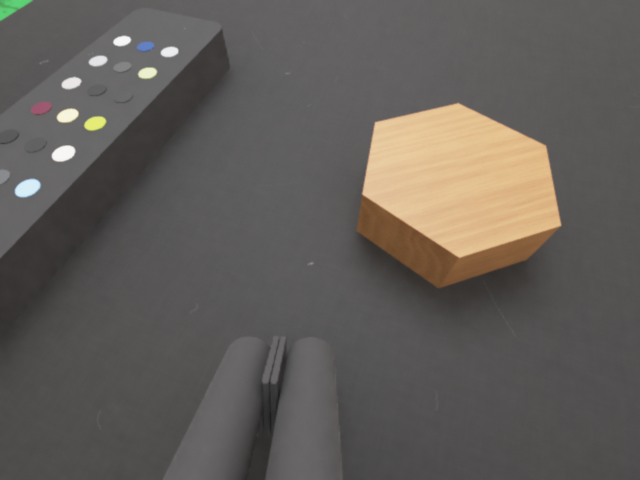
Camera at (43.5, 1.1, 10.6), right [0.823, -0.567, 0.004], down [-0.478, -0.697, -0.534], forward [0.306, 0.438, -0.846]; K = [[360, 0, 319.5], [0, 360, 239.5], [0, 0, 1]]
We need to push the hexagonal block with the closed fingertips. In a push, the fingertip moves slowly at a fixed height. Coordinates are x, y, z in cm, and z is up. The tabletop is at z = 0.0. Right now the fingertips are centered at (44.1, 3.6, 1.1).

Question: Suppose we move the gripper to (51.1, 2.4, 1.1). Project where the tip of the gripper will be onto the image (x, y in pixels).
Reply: (500, 256)

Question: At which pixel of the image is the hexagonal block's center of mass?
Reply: (449, 189)

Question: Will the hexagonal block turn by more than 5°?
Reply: Yes.

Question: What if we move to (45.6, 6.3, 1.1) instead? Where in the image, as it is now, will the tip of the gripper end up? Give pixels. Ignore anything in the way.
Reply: (276, 255)
